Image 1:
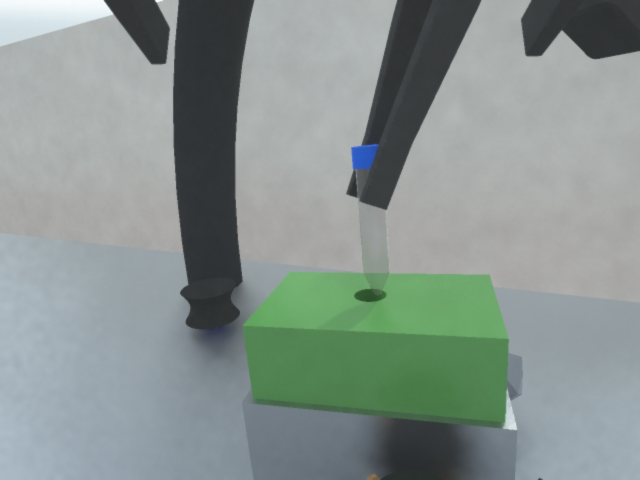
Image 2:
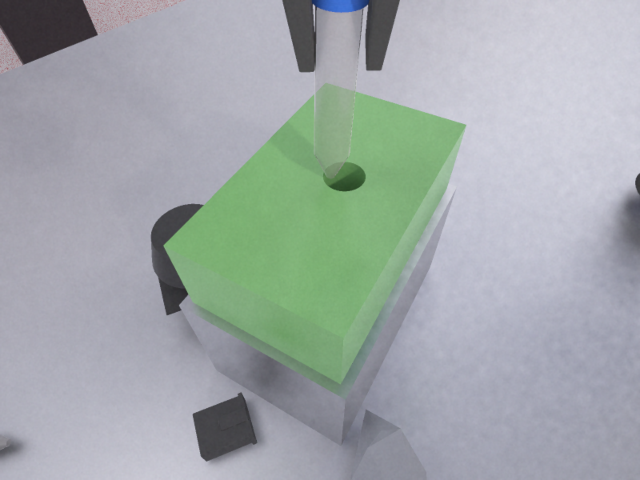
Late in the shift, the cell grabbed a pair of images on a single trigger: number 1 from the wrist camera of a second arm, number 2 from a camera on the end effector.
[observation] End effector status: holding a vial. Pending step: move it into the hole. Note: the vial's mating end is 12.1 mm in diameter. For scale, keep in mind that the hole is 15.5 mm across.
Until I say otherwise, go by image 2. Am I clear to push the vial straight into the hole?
No. Swing the vial's tail end 2° left, pivoting on its lower end. Shift the vial 4.9 mm right and 2.1 mm to the far side. Then slide it straight in.
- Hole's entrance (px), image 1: (370, 295)
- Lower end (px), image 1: (377, 294)
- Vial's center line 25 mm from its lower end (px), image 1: (374, 242)
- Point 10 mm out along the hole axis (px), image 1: (369, 275)
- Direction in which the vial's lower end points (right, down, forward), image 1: [0.09, 0.97, 0.24]
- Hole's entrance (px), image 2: (344, 176)
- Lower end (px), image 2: (330, 175)
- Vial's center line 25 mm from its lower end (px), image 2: (333, 115)
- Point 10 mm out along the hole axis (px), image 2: (345, 154)
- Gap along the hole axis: 2.1 mm
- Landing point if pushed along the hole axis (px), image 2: (330, 180)
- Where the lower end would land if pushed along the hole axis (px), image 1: (378, 298)
